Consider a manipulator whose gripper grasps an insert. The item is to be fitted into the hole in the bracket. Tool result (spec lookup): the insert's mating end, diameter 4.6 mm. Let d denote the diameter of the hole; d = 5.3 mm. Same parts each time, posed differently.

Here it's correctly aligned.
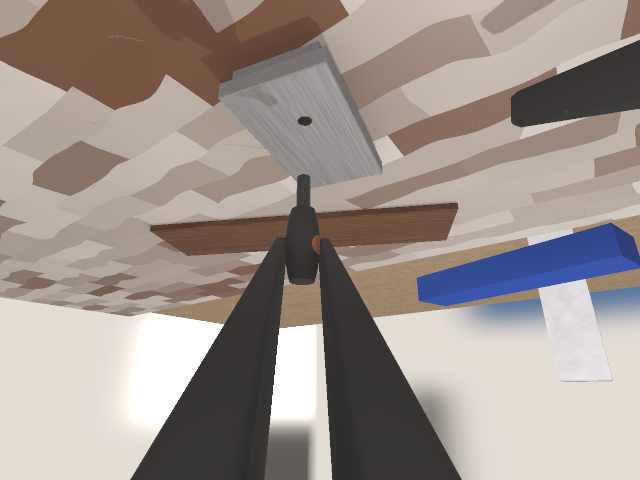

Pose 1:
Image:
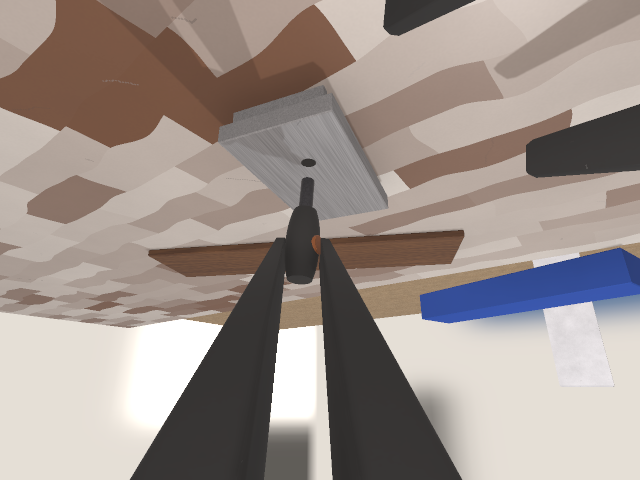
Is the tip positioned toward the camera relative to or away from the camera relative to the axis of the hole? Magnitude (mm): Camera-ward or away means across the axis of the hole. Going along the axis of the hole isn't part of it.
1.8 mm away
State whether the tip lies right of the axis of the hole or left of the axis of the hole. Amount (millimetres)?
0.1 mm left
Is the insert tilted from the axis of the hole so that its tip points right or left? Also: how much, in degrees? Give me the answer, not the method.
3.4° right
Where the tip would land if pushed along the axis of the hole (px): (308, 165)
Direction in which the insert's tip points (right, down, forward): [0.06, -0.89, 0.45]

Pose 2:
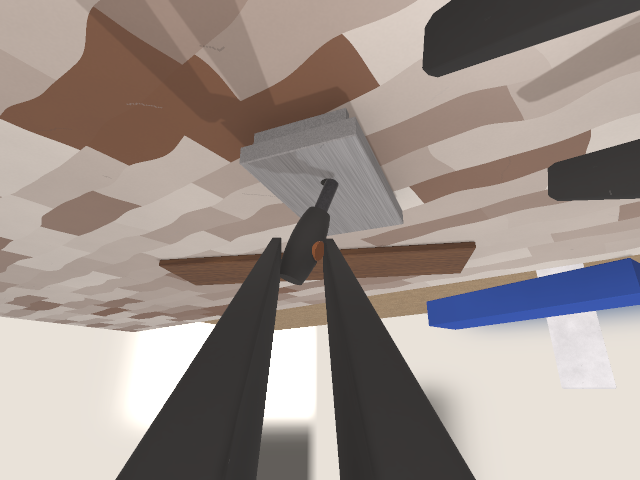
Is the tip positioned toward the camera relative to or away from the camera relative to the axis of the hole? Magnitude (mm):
3.6 mm toward
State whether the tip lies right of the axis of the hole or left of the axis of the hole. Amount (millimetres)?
1.5 mm right
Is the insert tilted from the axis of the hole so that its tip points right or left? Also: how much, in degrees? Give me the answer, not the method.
21.3° right
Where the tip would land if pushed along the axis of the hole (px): (332, 177)
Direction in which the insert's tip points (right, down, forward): [0.36, -0.86, 0.35]

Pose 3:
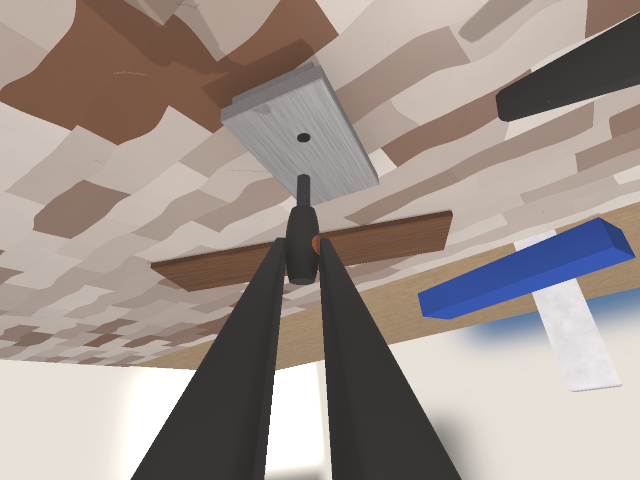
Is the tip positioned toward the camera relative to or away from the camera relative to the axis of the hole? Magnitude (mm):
5.8 mm toward
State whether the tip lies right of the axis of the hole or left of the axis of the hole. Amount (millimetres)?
1.4 mm left
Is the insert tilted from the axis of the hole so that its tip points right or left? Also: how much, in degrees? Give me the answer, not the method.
5.8° right
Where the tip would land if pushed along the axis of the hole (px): (298, 127)
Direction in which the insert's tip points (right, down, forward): [0.00, -0.93, 0.37]

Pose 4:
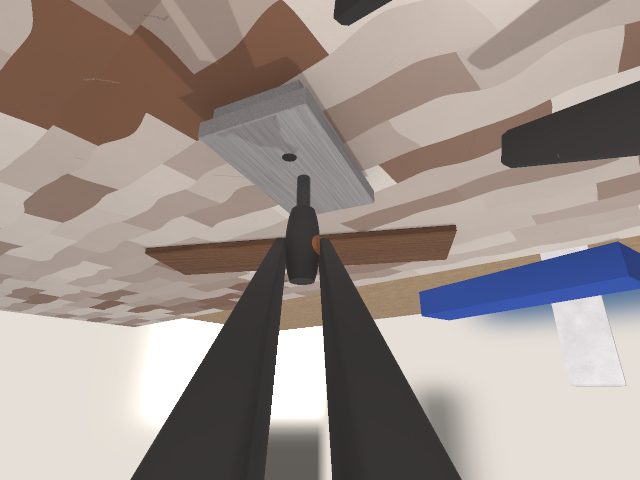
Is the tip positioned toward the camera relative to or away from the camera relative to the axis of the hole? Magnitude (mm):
1.2 mm toward
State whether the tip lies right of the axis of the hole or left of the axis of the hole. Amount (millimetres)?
5.2 mm right
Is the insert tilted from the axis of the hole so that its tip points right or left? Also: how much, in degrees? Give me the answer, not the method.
0.0°
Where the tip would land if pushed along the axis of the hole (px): (304, 156)
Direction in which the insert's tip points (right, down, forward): [0.00, -0.92, 0.38]

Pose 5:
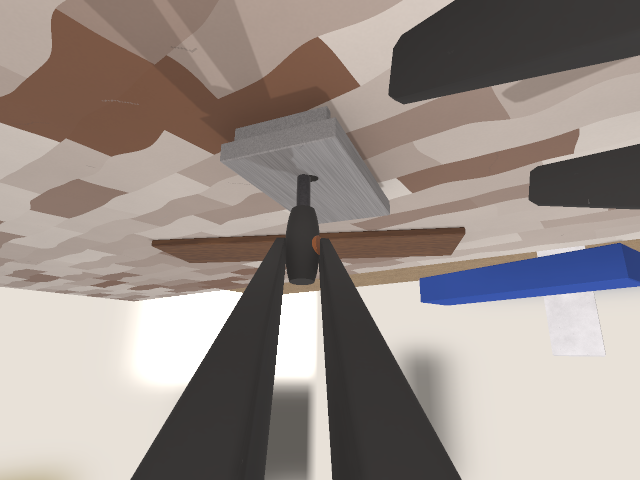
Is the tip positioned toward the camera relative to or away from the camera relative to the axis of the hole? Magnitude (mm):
2.2 mm toward
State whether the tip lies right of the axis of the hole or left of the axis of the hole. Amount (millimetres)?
2.5 mm left
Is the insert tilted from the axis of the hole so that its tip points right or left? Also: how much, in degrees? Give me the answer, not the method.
0.4° left
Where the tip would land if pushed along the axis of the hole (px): (303, 175)
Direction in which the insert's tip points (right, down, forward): [0.00, -0.93, 0.37]

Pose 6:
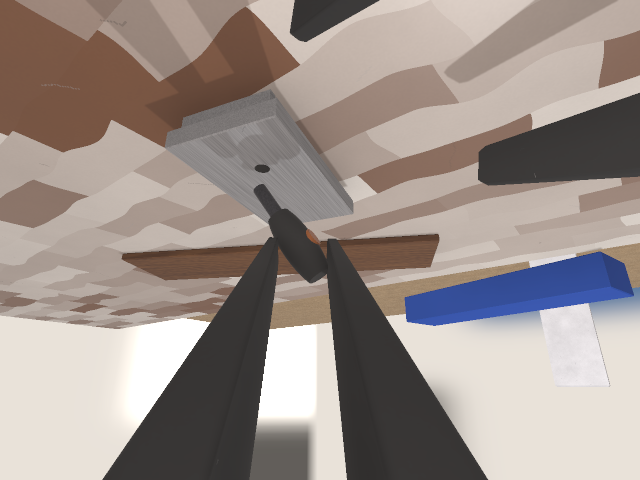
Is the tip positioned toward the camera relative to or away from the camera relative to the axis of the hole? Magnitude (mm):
1.6 mm away
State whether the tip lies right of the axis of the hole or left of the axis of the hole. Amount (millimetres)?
0.6 mm left
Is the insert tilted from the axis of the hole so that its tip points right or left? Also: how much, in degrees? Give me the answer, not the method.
33.3° left
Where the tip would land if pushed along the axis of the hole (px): (260, 171)
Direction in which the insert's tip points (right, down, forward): [-0.56, -0.77, 0.30]

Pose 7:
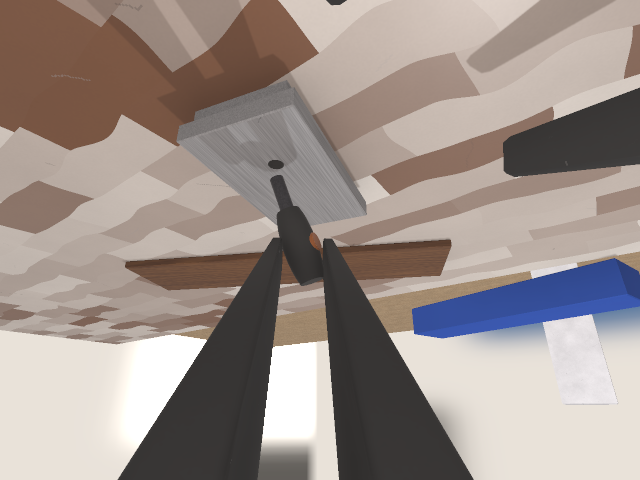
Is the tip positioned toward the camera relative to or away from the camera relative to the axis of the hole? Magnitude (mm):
3.2 mm away
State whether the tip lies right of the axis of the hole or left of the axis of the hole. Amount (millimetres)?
0.4 mm right
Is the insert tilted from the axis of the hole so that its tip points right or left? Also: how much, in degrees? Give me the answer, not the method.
20.3° left
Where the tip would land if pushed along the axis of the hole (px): (276, 170)
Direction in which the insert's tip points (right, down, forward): [-0.33, -0.91, 0.25]
